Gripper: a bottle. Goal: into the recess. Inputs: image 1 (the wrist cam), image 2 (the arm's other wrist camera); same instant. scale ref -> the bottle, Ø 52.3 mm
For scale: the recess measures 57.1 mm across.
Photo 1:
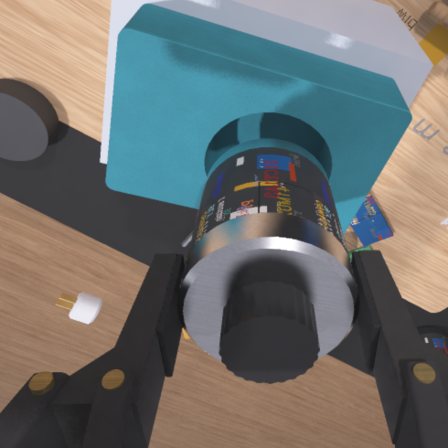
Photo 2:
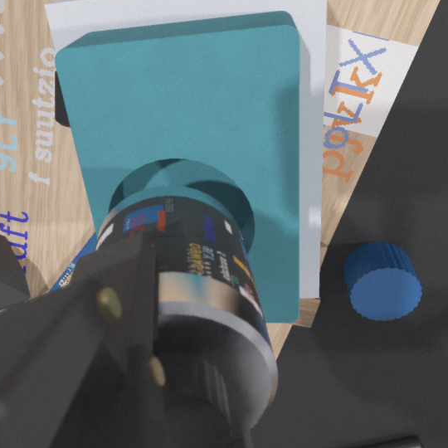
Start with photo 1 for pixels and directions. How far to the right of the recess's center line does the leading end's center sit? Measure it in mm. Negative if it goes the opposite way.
-0.2

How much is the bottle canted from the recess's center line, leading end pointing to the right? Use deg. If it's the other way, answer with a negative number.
-1

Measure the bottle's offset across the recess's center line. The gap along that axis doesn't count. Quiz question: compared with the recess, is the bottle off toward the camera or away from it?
Away from it

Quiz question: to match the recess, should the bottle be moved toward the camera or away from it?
Toward it

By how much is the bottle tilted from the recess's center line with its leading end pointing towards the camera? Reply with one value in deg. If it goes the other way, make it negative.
-9

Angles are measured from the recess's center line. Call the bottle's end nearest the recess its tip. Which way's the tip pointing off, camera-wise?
Away from the camera.
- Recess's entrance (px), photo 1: [268, 168]
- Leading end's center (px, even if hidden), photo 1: [267, 193]
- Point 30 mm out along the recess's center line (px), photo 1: [267, 214]
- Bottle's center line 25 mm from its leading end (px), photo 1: [267, 228]
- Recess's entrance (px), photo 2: [180, 226]
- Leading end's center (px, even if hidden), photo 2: [169, 249]
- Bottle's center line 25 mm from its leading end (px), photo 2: [170, 290]
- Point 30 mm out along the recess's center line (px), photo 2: [168, 273]
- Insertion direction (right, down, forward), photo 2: [0.14, -0.52, 0.85]
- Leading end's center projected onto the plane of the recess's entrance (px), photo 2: [175, 227]
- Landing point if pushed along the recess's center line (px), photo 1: [267, 171]
